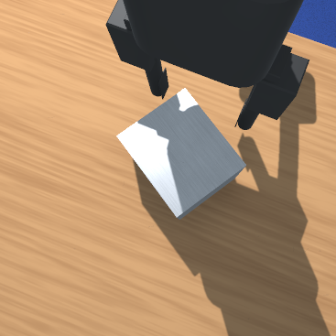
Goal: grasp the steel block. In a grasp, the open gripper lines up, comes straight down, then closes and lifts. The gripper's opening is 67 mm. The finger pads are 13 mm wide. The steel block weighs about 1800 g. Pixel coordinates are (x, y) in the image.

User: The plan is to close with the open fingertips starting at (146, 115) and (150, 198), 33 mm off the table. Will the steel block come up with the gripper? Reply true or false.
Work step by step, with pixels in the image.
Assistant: Way in: clear.
The fingers overlap it by 17 mm from their tips.
They meet a corner or a slope.
That's too steep for friction to hold.
Answer: false
